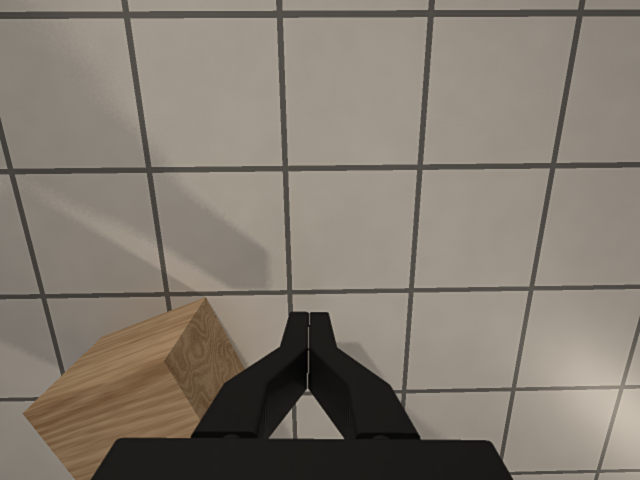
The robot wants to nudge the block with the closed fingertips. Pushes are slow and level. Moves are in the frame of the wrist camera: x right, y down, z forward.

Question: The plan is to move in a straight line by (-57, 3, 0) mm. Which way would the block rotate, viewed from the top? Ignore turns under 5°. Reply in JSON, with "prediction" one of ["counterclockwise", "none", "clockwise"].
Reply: {"prediction": "counterclockwise"}
